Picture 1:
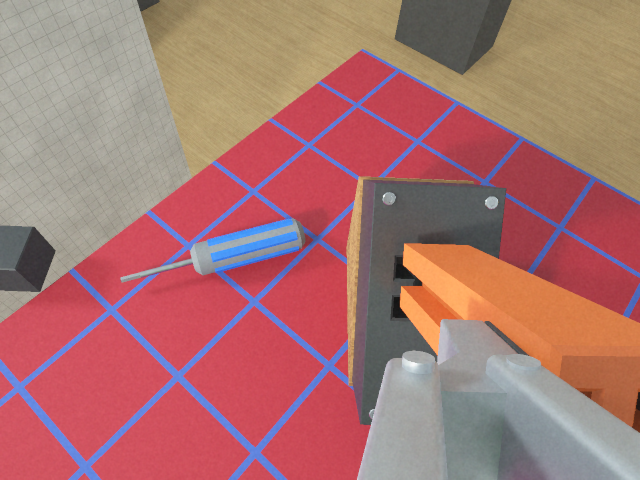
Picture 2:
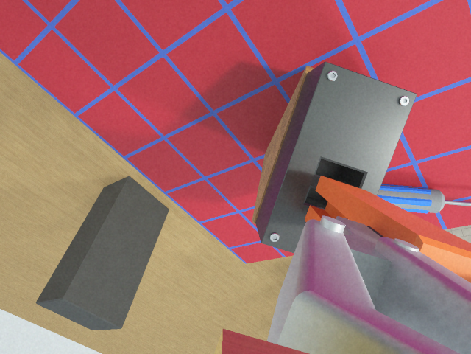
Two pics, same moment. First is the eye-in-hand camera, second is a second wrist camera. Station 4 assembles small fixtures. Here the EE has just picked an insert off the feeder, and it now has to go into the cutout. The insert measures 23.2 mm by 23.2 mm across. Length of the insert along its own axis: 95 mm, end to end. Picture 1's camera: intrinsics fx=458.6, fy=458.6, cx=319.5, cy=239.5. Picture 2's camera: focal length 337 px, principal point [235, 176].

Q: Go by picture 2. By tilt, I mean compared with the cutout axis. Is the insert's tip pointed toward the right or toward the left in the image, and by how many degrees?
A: Toward the right, 3°

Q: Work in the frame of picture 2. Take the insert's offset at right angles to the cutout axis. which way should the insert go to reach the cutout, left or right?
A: right

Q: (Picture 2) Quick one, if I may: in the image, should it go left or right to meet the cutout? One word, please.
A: right

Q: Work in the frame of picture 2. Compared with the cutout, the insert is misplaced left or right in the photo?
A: Left

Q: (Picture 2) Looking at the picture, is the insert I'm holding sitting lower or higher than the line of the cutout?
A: lower

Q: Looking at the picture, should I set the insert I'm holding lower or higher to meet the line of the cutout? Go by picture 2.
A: higher
